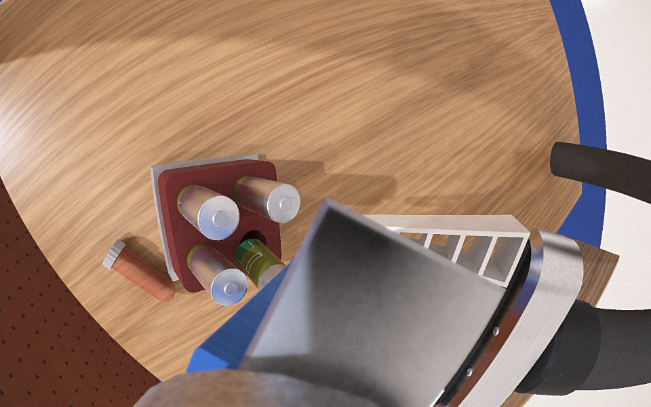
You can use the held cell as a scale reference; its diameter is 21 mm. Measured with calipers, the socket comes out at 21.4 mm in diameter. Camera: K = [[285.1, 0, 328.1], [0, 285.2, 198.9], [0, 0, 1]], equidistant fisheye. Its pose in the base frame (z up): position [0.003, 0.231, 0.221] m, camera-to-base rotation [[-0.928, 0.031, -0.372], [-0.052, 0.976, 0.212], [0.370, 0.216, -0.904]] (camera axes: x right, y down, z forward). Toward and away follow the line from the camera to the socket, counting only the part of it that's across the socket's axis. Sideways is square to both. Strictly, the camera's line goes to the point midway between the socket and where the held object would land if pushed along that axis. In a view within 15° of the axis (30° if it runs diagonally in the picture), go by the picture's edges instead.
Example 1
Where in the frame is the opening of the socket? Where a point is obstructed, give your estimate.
(253, 245)

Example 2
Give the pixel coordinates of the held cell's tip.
(249, 253)

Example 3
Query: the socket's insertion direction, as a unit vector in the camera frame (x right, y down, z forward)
[-0.68, -0.16, 0.72]

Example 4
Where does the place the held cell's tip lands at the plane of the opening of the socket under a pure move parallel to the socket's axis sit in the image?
(242, 248)

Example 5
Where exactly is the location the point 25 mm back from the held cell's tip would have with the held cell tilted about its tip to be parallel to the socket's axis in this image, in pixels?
(270, 266)

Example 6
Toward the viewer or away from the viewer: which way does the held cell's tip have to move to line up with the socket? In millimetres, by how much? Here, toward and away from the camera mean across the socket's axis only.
away, 6 mm

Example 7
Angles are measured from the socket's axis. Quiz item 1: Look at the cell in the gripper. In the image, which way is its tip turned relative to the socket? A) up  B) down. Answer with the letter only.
A

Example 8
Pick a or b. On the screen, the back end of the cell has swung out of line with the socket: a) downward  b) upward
a

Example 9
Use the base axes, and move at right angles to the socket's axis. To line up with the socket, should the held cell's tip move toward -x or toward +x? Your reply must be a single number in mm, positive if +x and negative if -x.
-7

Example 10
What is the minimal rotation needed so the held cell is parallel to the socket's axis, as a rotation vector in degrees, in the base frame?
[9, -3, 3]

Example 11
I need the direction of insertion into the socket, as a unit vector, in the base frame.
[0.36, 0.03, -0.93]

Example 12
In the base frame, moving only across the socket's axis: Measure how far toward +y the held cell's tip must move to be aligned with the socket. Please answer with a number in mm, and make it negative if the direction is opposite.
-1
